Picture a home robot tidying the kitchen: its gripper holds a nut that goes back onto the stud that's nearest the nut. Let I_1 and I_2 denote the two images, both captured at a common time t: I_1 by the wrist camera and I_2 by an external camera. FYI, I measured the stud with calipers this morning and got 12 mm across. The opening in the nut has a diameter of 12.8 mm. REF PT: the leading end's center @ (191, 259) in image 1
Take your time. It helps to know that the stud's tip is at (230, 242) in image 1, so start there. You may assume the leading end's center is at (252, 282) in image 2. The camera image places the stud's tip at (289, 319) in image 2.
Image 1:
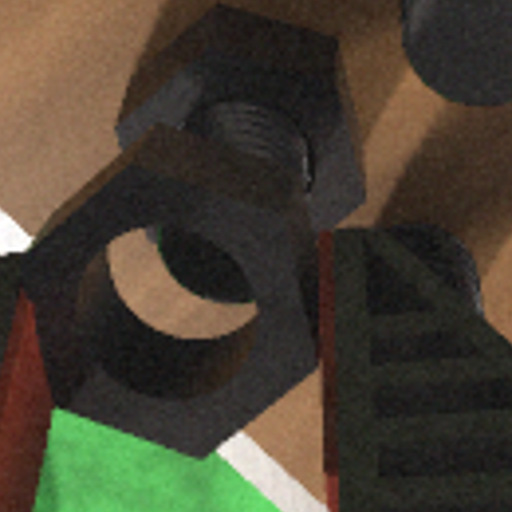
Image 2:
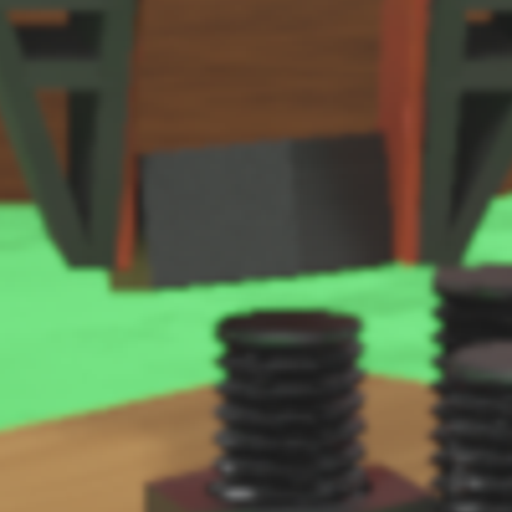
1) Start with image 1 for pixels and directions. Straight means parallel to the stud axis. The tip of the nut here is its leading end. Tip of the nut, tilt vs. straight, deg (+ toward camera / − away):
-9°
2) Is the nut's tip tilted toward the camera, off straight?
No.
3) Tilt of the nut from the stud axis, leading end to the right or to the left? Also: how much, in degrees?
Right, 6°
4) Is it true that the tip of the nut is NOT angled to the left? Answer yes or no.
yes
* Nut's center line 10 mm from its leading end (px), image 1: (166, 312)
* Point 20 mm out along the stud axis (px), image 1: (210, 400)
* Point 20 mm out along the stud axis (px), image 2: (290, 52)
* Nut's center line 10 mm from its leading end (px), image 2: (240, 147)
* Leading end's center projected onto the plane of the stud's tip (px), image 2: (252, 319)
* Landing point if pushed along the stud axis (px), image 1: (194, 240)
